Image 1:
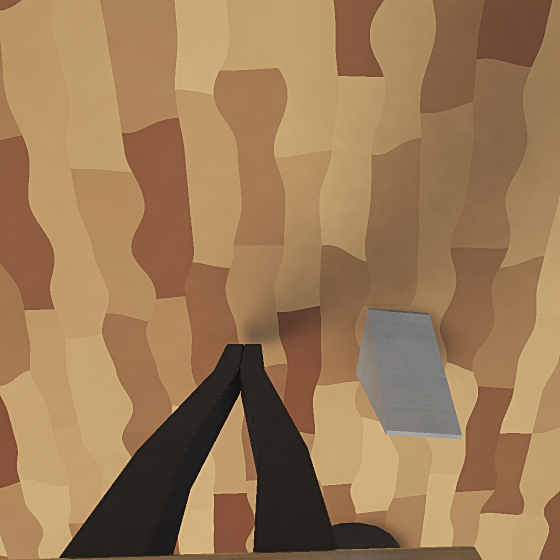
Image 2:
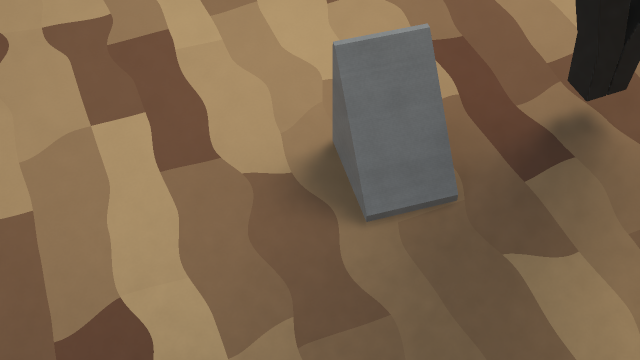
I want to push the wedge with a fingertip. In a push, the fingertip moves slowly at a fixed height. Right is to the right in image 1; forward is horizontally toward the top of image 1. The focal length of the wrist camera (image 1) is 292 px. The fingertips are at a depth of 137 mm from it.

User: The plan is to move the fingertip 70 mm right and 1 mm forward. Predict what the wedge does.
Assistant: It slides, and turns clockwise by about 20° (seen from above).
